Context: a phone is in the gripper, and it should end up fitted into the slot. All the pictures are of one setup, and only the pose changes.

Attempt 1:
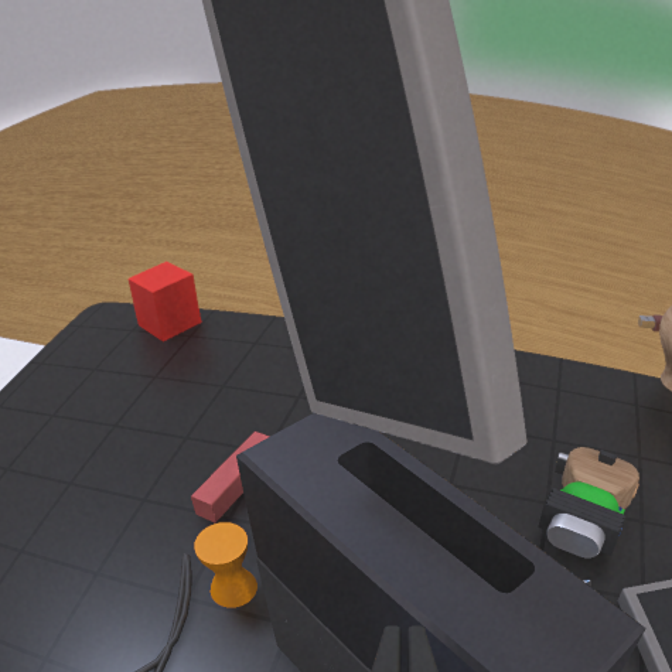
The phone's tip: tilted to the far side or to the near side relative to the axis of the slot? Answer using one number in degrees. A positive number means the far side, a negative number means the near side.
-15
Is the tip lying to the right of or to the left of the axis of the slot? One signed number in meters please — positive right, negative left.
-0.007

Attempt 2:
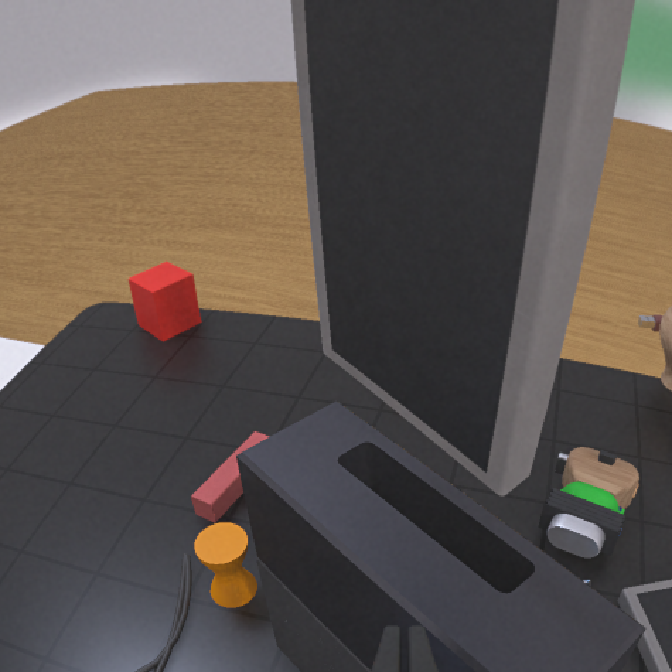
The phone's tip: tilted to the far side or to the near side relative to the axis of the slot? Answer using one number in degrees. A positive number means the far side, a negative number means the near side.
+9
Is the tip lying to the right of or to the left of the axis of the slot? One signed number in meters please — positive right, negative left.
-0.005

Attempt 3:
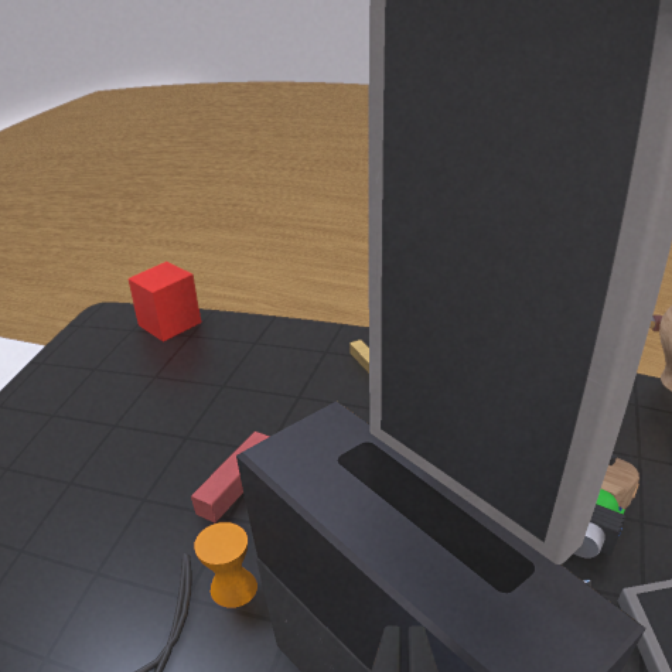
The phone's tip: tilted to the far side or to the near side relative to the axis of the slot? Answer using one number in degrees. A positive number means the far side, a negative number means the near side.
0
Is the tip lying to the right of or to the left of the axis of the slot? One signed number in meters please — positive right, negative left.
+0.010

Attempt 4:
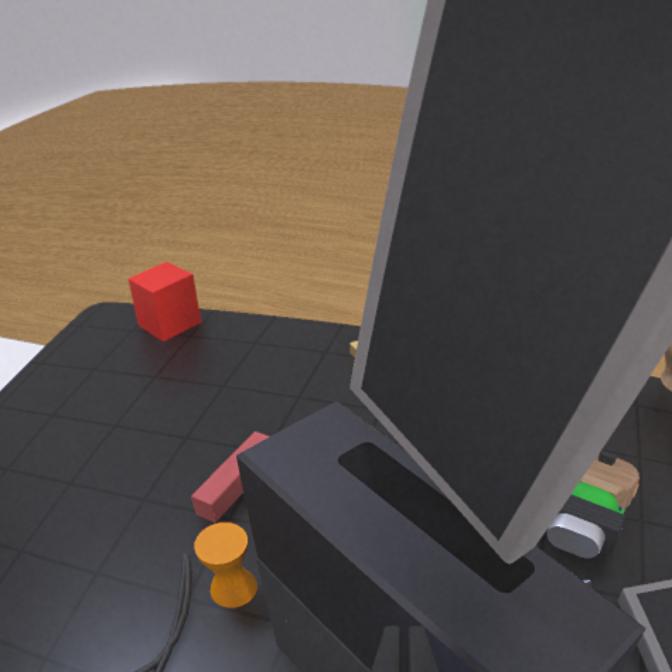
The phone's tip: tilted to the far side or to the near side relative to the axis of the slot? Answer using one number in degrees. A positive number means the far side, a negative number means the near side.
+10
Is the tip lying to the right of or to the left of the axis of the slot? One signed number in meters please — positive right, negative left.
+0.001

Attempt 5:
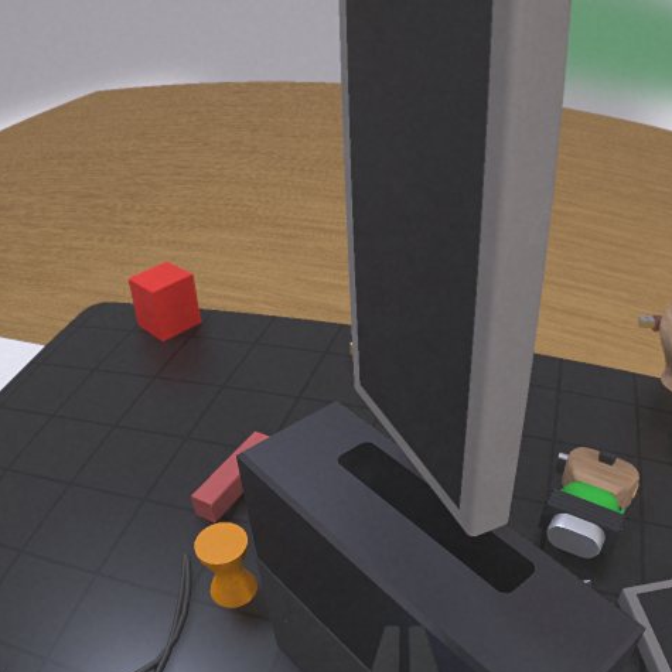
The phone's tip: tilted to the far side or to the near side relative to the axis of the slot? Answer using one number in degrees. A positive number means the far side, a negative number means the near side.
-1
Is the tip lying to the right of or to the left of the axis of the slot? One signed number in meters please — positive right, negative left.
-0.003

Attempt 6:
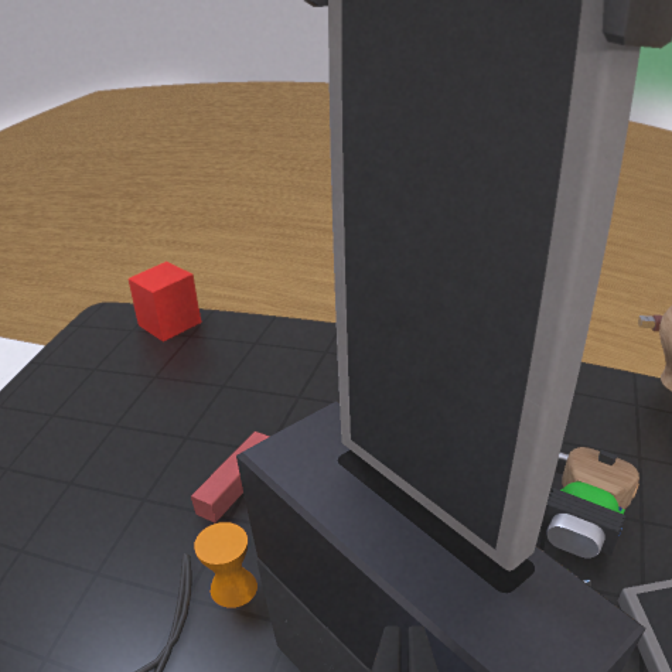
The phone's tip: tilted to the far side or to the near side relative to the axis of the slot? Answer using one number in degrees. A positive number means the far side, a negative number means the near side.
0
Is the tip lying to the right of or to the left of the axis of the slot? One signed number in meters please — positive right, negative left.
0.000

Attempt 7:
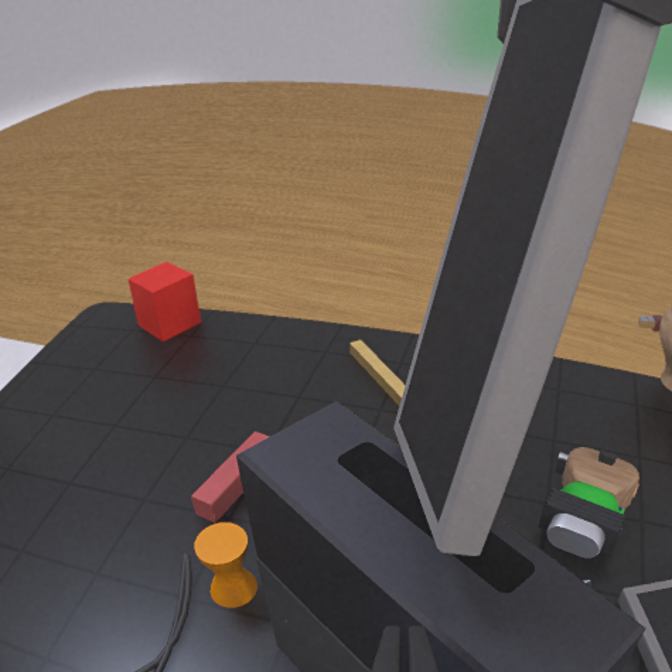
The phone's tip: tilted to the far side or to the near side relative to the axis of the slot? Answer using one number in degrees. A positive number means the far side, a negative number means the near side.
-17
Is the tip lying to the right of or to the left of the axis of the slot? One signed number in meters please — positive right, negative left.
0.000
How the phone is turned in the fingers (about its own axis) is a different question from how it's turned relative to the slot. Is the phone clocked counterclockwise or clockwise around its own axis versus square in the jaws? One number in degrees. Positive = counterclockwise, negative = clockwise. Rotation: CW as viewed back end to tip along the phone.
+3

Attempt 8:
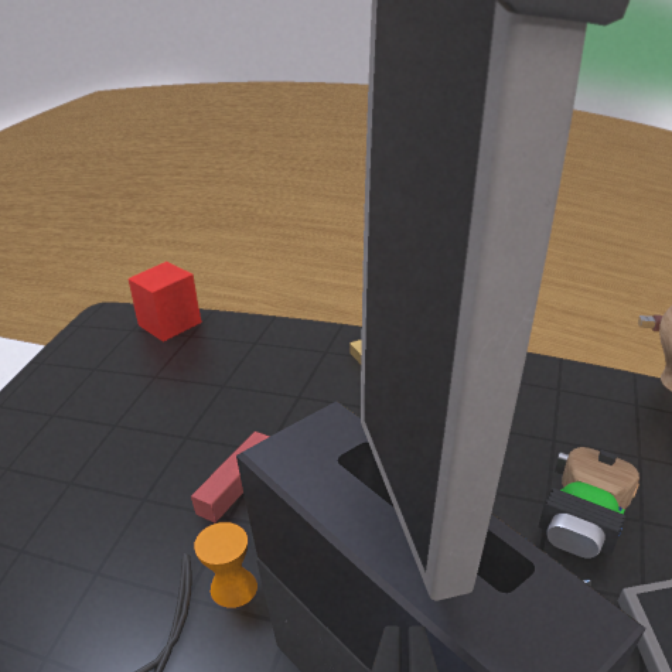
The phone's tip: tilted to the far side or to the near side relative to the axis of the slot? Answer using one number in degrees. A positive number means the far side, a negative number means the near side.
+2
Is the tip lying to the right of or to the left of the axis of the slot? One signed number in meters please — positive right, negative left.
-0.005
